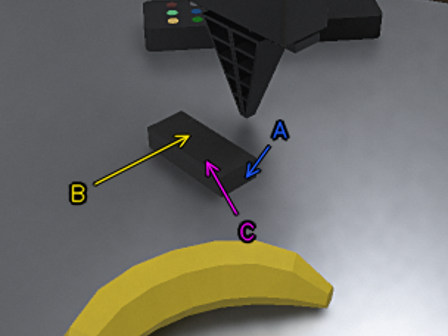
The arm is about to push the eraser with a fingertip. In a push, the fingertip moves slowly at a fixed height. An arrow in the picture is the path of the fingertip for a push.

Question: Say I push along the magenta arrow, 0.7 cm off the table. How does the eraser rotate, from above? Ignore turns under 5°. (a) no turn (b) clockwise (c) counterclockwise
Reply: a
